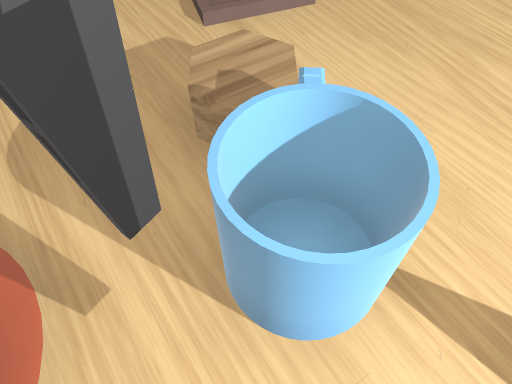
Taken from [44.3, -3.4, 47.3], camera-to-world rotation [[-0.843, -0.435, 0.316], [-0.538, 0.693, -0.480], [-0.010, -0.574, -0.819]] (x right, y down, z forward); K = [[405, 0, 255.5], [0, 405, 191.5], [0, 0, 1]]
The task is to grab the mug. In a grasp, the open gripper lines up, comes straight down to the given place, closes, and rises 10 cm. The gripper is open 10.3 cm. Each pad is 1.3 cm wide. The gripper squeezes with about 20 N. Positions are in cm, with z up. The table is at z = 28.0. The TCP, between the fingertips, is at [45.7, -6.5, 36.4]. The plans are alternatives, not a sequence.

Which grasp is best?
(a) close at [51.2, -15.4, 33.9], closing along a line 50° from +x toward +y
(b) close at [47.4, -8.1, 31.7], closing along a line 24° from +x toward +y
(a)

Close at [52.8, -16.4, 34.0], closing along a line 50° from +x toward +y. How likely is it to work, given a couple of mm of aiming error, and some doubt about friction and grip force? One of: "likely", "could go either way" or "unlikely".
could go either way

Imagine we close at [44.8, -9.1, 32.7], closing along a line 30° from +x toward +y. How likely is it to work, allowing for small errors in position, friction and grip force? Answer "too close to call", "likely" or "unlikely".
unlikely

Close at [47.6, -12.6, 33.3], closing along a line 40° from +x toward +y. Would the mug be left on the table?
No

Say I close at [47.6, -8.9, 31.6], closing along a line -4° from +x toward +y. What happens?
It slips out of the fingers as they lift.
